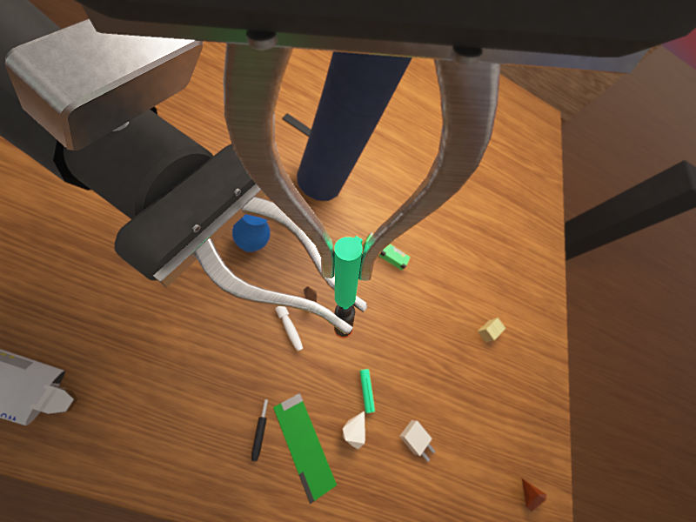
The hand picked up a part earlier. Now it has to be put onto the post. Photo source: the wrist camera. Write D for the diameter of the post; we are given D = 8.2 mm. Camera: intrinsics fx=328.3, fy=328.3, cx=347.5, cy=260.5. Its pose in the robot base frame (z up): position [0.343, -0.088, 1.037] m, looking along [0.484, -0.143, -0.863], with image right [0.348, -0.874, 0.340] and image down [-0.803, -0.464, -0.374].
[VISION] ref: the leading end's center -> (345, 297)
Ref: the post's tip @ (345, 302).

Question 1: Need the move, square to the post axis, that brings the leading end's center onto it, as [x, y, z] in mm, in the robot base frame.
[3.6, 0.4, -0.1]
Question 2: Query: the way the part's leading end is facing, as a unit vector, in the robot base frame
[-0.01, -0.33, -0.94]
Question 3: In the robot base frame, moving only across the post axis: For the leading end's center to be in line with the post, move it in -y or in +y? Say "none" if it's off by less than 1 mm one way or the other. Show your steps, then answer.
Move right ≈ 0.6 mm, along [0.28, -0.91, 0.31]
Move away from the camera ≈ 3.6 mm, along [0.96, 0.26, -0.09]
y: 0.6 × -0.91 + 3.6 × 0.26 = 0.4 mm
Answer: none
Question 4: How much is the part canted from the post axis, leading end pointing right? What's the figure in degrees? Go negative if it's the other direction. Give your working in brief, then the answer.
Leading end at (345, 297)
30 mm back along its center line: (346, 270)
If it were straight, that would be at (347, 270)
The difference has a component of 0.3 px left
At about 2.21 px/mm, that's 0.3 / 2.21 = 0.1 mm
Its tail end leans asin(0.1 / 30) = 0° that way
Answer: 0
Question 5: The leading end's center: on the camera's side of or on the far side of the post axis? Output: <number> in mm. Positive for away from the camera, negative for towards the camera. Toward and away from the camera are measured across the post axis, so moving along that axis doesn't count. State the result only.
-3.6
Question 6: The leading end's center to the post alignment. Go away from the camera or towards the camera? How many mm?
3.6 mm away
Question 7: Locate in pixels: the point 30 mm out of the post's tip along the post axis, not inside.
(347, 278)
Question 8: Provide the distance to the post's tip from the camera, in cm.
19.1 cm
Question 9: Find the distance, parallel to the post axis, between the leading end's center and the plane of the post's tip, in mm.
14.6 mm
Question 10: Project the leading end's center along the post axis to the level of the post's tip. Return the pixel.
(344, 308)
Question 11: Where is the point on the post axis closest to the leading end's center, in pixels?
(346, 291)
